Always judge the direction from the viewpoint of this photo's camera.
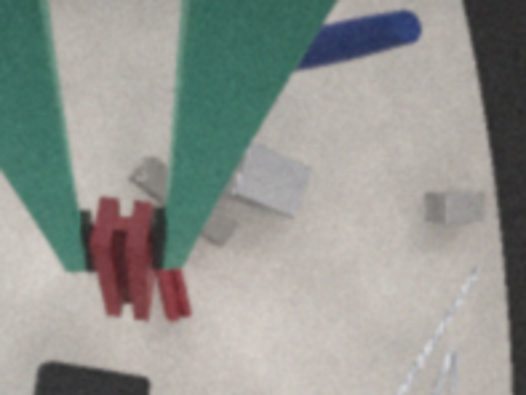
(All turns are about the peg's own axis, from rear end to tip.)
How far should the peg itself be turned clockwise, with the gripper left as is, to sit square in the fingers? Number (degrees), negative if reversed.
-12
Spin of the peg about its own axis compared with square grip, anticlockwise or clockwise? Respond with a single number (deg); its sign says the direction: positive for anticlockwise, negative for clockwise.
-12
